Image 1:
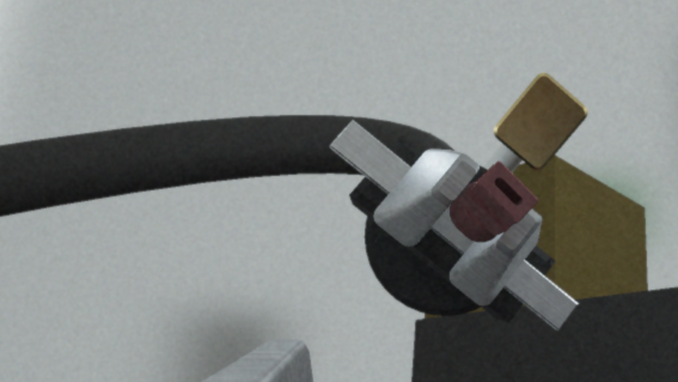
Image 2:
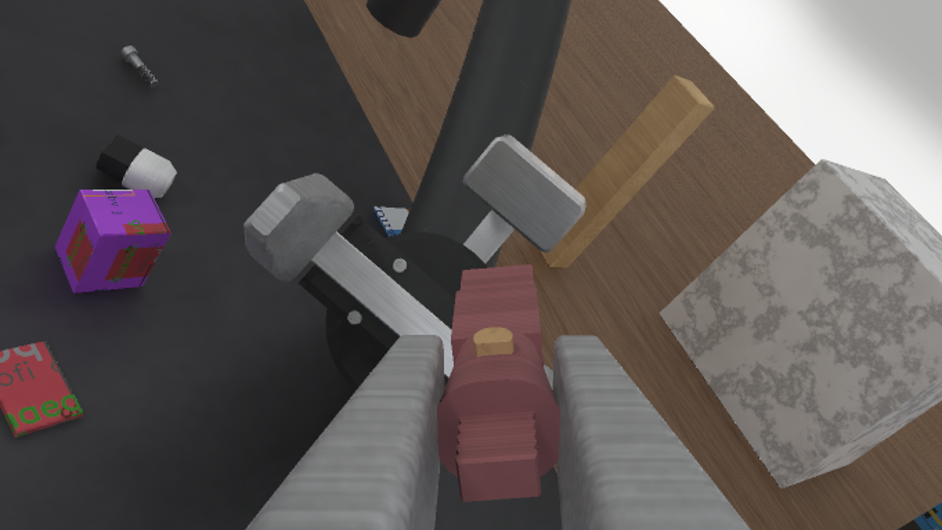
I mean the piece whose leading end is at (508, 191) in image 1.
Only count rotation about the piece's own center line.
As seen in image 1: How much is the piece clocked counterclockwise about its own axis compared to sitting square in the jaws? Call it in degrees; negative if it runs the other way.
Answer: -5

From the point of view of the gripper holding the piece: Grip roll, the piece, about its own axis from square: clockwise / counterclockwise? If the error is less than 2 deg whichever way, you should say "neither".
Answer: counterclockwise
